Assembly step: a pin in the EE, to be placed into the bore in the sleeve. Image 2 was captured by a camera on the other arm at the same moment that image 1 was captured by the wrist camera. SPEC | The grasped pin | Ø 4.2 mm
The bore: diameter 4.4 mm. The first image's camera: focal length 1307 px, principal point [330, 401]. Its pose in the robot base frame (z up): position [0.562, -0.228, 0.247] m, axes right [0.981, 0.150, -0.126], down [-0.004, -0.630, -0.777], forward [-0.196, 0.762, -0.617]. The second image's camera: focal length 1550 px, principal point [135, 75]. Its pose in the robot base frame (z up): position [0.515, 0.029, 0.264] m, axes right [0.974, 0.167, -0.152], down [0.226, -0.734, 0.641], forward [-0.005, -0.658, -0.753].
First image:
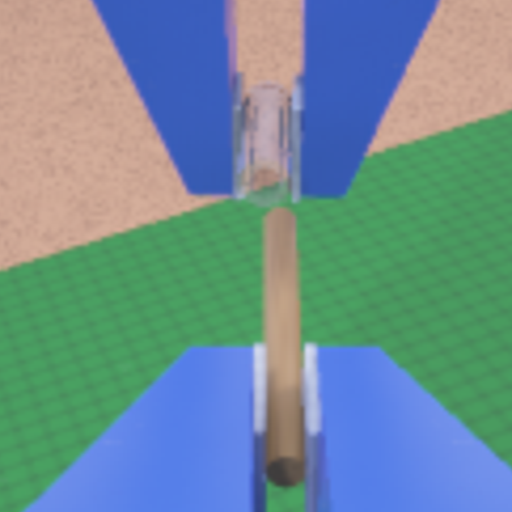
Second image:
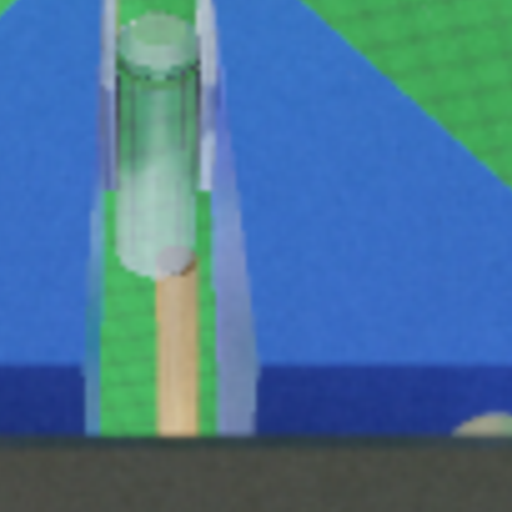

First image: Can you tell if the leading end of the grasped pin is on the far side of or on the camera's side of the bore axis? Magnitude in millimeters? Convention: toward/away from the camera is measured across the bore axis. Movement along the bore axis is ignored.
far side, 3 mm

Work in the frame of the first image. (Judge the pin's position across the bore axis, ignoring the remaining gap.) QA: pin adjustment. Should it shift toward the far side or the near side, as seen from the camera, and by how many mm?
Near side, 3 mm

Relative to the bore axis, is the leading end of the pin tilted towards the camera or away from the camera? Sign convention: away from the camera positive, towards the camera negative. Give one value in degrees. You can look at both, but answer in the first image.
-1

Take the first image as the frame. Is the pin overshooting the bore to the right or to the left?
right

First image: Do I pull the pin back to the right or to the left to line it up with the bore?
left

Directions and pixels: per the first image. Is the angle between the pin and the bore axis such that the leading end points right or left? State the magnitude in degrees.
left, 1°

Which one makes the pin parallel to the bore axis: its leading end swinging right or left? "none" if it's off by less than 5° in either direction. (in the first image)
none
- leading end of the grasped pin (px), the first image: [280, 221]
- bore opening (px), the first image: [265, 183]
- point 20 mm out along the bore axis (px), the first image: [261, 260]
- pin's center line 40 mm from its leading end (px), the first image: [284, 411]
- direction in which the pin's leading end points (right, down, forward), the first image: [-0.04, -0.62, 0.78]
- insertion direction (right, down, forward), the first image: [-0.02, -0.60, 0.80]
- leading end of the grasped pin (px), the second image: [176, 260]
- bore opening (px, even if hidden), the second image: [156, 249]
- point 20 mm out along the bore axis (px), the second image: [154, 387]
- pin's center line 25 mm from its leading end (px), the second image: [178, 419]
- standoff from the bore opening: 5 mm
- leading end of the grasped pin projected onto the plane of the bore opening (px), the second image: [177, 226]
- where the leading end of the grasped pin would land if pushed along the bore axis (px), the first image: [280, 204]
